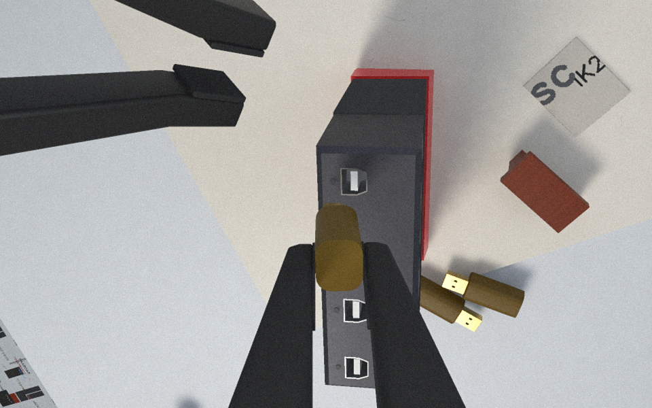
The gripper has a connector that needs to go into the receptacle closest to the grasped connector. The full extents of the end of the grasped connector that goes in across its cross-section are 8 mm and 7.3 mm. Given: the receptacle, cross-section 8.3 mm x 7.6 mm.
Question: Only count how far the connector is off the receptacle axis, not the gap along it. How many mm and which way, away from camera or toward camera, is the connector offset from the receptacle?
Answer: 9 mm away from the camera.
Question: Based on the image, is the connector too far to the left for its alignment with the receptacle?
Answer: Yes
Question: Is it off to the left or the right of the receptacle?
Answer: left
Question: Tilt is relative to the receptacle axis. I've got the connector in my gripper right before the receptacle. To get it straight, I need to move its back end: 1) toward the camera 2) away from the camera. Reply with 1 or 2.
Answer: 2
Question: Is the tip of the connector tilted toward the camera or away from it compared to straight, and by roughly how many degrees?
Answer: Away from the camera, 7.5°
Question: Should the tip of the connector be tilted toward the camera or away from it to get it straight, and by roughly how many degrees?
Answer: Toward the camera, 7.5°
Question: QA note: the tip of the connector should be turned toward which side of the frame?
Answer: Right
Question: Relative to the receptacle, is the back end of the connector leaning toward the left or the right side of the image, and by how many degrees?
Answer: Toward the right side, 7.2 degrees
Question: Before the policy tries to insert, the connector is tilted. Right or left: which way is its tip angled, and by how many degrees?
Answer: Left, 7.2 degrees
